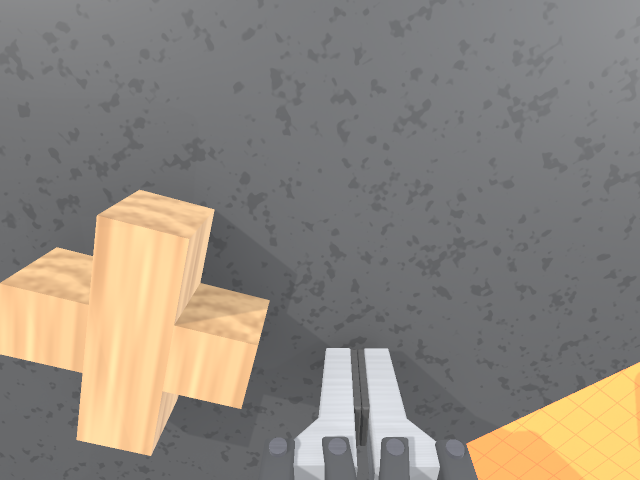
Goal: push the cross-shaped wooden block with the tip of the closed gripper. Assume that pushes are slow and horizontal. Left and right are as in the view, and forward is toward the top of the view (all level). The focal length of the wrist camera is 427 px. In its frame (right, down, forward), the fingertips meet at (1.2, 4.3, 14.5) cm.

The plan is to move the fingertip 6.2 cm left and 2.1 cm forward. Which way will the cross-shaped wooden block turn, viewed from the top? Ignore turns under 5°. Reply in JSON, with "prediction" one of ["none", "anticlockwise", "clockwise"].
{"prediction": "none"}
